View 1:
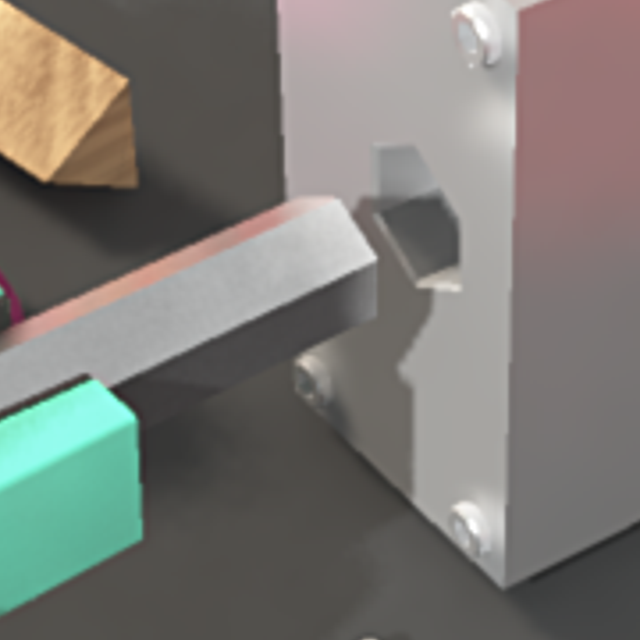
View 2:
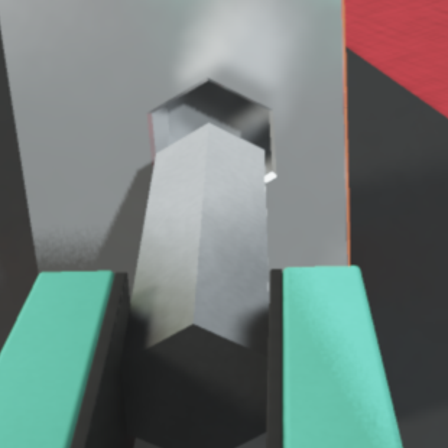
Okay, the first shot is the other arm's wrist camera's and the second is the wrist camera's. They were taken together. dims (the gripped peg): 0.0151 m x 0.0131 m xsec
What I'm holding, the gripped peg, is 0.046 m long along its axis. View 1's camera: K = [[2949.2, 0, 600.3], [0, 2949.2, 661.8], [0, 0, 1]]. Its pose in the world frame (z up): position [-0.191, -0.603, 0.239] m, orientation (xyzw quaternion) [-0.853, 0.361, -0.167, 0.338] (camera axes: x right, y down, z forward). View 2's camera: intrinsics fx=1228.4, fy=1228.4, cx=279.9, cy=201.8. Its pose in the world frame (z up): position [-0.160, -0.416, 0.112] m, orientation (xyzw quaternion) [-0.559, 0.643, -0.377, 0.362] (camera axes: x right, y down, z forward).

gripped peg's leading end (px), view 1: (338, 256)
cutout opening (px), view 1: (414, 217)
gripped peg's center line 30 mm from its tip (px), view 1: (101, 368)
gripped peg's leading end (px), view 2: (211, 180)
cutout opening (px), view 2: (212, 145)
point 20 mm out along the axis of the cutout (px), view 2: (196, 216)
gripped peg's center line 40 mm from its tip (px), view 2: (200, 359)
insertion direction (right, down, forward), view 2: [0.04, -0.45, 0.89]
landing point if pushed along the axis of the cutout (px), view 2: (219, 144)
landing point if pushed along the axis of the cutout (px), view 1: (419, 221)
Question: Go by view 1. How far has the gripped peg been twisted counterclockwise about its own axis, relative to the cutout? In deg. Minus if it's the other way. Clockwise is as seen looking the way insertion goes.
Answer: -1
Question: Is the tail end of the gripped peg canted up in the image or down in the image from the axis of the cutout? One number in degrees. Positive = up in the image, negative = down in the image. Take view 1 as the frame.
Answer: -2
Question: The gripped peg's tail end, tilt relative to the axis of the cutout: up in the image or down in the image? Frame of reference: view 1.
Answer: down
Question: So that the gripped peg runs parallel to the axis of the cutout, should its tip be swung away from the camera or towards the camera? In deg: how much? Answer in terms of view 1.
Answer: towards, 4°
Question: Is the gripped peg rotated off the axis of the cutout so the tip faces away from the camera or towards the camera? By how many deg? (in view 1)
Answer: away, 4°
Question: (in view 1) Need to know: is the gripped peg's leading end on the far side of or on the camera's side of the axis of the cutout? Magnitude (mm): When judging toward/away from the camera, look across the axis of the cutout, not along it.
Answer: camera's side, 1 mm
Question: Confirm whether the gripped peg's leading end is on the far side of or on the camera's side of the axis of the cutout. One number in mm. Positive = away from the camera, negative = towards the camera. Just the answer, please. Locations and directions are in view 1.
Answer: -1
